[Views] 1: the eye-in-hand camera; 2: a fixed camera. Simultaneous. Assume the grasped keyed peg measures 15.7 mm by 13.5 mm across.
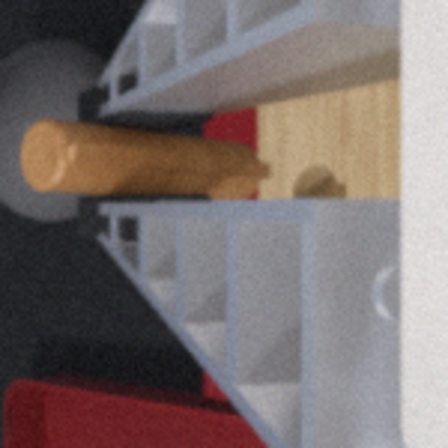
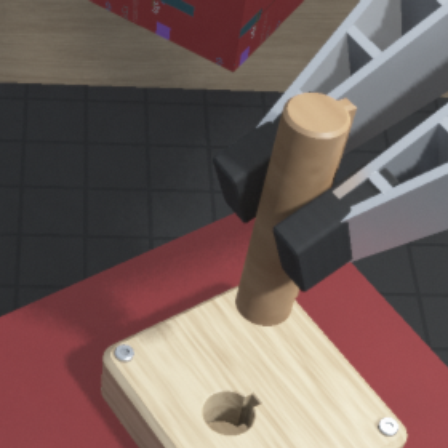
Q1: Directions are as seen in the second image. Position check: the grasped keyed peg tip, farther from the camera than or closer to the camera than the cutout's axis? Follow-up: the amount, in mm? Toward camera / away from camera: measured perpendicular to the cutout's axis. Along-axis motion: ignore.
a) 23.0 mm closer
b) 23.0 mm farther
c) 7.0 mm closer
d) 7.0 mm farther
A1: d
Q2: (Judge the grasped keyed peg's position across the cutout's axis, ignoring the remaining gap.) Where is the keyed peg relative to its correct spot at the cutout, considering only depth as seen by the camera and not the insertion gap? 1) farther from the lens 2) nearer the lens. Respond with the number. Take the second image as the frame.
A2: 1
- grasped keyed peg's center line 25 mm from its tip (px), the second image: x=283, y=232
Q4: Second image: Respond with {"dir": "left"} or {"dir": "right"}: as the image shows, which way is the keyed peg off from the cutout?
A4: {"dir": "right"}
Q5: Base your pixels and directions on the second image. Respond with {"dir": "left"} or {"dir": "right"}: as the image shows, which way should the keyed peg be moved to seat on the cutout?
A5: {"dir": "left"}
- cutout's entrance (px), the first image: x=314, y=191
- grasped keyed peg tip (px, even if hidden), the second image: x=262, y=306
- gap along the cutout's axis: 37.0 mm
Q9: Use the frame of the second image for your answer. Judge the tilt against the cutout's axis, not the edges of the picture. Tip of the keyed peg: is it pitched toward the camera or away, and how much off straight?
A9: Toward, 3°
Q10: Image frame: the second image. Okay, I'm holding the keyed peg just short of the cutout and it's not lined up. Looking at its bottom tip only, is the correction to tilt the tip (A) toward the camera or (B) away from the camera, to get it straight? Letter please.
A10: B
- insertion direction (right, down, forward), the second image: [-0.06, 0.56, 0.83]
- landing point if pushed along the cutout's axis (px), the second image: x=241, y=392
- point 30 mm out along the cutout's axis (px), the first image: x=236, y=188
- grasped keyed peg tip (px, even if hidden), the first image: x=238, y=172
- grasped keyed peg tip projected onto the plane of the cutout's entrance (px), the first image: x=336, y=177
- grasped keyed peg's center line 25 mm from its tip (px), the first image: x=163, y=165
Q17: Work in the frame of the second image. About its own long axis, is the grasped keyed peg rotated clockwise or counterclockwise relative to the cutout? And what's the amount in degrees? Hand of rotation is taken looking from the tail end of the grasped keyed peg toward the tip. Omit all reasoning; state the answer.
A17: 1 deg clockwise
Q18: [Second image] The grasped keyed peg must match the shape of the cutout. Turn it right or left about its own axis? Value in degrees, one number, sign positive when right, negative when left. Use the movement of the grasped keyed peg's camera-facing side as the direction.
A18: 1
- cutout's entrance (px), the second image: x=228, y=412
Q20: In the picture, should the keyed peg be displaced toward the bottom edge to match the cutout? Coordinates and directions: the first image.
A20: Yes
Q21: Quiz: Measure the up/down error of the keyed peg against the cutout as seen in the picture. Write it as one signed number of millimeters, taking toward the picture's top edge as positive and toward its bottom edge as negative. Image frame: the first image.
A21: +3.8 mm
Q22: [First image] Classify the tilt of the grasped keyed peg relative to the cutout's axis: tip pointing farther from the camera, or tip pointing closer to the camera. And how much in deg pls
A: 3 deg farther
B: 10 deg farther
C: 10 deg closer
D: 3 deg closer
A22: A
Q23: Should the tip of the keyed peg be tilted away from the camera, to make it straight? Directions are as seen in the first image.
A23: No
